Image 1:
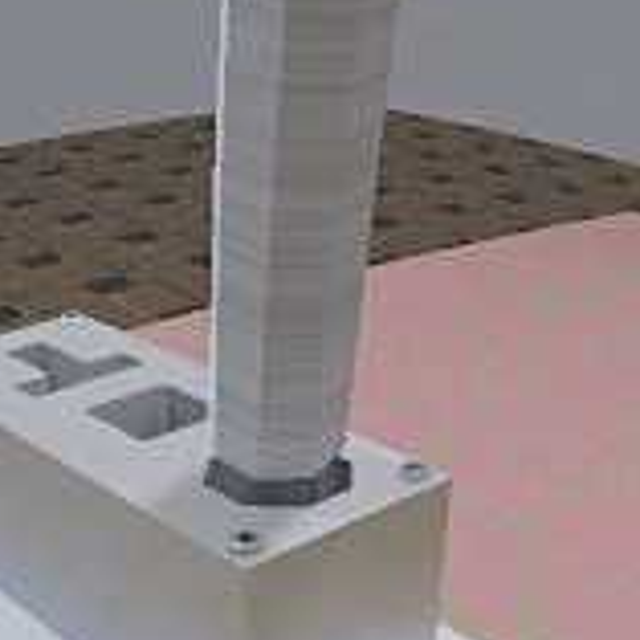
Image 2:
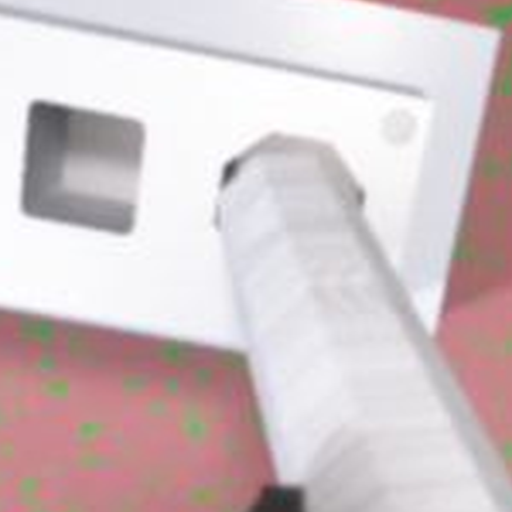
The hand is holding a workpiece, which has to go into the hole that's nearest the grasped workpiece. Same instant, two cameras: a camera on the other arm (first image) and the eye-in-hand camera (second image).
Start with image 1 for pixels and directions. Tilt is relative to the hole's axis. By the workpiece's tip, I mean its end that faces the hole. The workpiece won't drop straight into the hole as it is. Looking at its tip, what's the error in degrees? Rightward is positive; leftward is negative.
-2°

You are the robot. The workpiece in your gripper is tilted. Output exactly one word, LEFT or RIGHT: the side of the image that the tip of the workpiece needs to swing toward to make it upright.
RIGHT

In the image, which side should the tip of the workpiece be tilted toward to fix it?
Right

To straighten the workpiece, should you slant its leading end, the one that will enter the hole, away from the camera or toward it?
toward

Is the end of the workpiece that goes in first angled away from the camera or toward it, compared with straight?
away
